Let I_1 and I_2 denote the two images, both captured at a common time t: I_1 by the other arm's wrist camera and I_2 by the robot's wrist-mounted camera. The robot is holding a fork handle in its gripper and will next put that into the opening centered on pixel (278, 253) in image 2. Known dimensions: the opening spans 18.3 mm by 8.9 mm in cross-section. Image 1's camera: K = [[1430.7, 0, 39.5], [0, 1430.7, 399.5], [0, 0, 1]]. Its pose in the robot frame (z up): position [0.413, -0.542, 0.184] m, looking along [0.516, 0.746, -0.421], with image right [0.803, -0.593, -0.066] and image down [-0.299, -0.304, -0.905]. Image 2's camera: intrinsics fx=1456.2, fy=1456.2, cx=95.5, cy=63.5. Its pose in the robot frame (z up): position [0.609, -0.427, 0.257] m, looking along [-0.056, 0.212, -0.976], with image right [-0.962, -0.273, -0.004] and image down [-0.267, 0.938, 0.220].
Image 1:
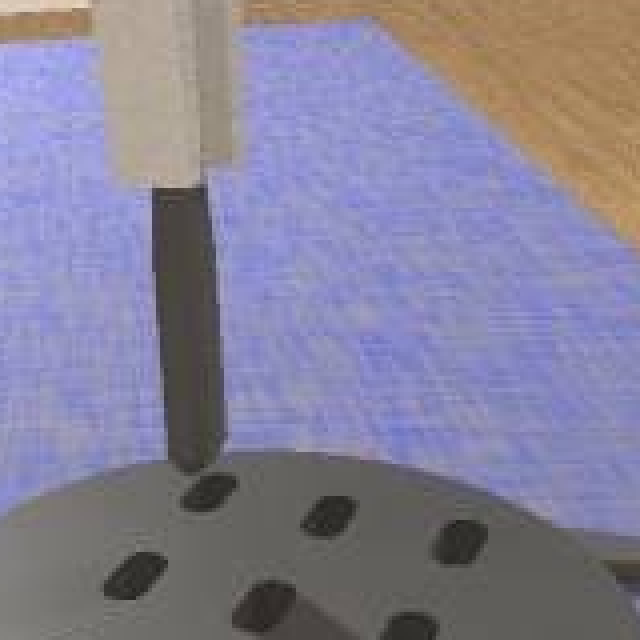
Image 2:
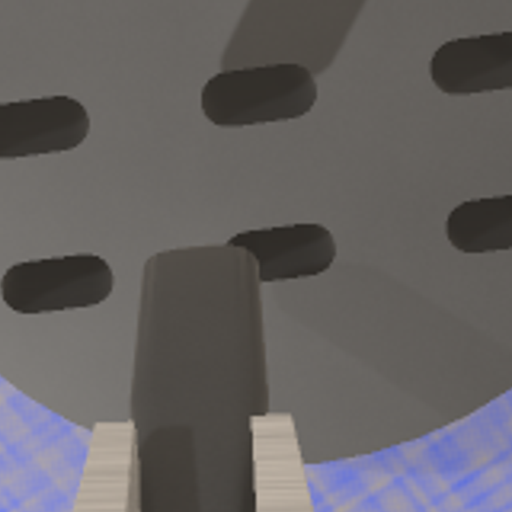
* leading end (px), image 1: (198, 465)
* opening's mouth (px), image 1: (135, 575)
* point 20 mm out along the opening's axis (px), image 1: (131, 484)
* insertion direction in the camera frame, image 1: [0.07, 0.90, 0.42]
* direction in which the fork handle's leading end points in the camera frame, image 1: [0.10, 0.94, 0.32]
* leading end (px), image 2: (200, 260)
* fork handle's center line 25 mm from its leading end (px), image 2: (199, 344)
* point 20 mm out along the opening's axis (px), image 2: (295, 301)
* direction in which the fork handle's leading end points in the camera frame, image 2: [0.07, -0.31, 0.95]
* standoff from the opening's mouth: 19.3 mm
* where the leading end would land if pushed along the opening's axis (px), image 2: (192, 217)
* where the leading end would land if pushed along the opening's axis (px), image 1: (200, 552)
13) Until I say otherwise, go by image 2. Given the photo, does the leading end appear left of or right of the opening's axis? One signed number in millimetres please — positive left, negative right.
+11.8
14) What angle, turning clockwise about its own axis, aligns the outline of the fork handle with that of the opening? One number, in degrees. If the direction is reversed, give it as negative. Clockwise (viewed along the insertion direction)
-1
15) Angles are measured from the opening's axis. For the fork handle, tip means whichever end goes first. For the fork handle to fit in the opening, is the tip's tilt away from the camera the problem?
No
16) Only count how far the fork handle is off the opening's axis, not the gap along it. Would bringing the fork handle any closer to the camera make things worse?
Yes
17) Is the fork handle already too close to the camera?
Yes
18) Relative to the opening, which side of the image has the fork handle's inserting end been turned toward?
Right
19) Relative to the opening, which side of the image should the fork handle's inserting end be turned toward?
Left
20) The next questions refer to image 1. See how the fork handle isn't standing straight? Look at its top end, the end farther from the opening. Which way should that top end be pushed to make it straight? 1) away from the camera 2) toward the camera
2
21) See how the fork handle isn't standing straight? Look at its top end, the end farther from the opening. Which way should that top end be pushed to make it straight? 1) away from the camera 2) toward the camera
2
